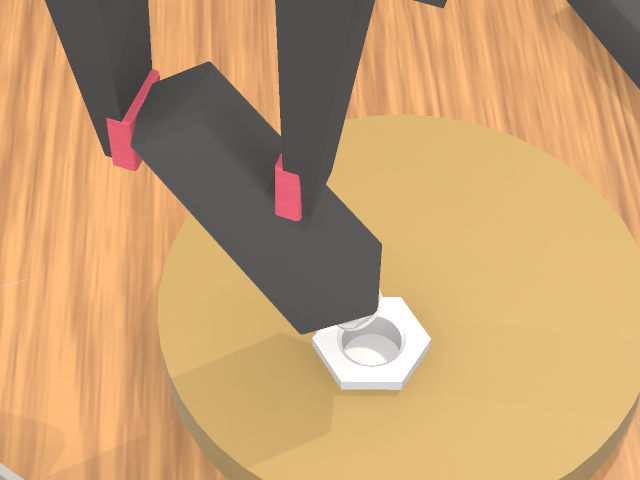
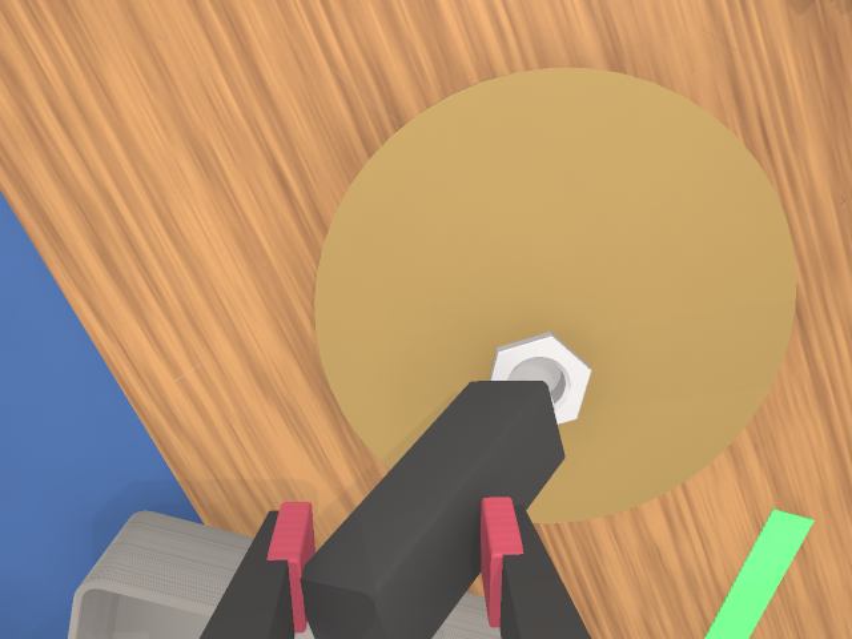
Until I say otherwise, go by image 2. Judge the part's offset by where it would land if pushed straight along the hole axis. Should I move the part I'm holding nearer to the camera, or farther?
I should move it farther.
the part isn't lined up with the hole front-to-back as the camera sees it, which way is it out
forward, toward the camera
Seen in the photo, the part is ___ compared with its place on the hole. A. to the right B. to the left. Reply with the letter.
B
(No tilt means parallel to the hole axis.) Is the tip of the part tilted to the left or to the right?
The tip is tilted to the right.
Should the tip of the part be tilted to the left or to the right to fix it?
The tip should be tilted to the left.
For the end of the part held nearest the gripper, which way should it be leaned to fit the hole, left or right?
right
